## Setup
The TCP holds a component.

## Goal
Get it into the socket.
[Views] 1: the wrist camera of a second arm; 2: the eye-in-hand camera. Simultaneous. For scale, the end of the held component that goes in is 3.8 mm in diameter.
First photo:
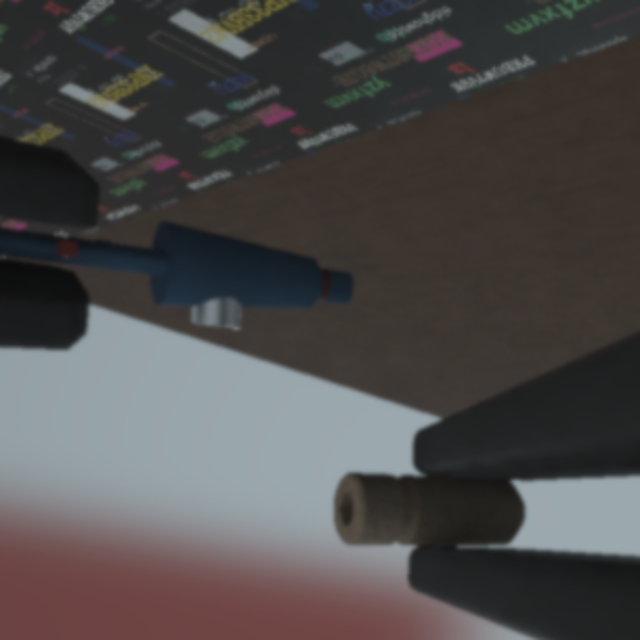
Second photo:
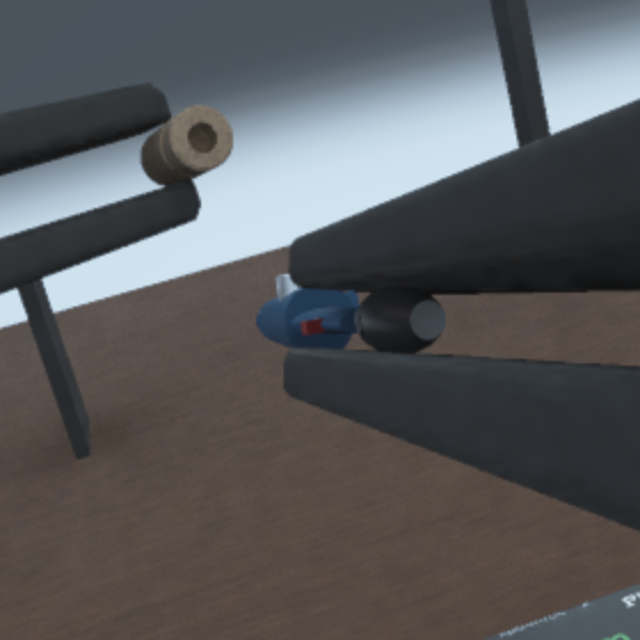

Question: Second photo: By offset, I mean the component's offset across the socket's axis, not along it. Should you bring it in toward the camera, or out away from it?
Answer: In toward the camera

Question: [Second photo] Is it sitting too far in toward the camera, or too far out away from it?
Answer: Too far out away from it

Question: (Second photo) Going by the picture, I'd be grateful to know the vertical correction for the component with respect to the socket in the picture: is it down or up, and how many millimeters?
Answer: Up, 26.2 mm

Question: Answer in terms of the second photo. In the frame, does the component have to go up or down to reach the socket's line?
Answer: It has to go up in the frame.
